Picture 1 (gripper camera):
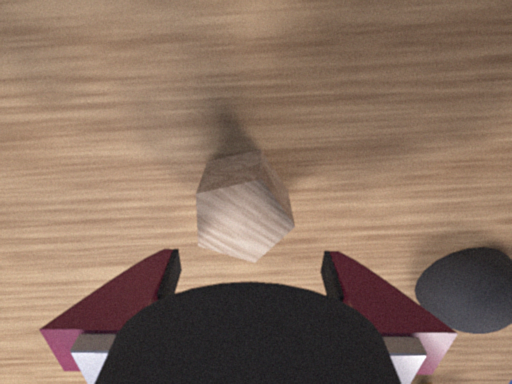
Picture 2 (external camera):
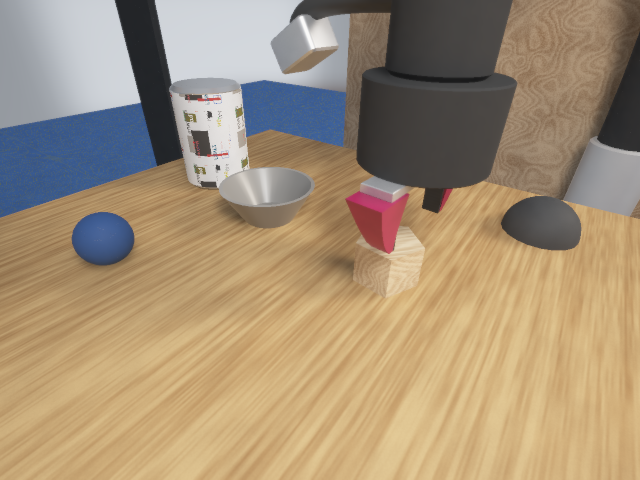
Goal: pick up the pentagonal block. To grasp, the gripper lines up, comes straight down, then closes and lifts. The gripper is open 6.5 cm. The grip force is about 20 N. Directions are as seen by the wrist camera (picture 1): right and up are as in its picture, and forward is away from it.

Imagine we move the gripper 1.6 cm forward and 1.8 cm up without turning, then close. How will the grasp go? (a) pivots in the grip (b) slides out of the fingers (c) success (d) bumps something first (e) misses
c

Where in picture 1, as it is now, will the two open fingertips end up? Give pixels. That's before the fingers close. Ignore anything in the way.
[189, 216] and [315, 218]

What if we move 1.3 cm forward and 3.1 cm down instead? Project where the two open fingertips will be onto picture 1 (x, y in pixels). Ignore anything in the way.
[187, 314] and [316, 315]

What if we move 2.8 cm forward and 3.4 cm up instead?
[193, 185] and [310, 187]
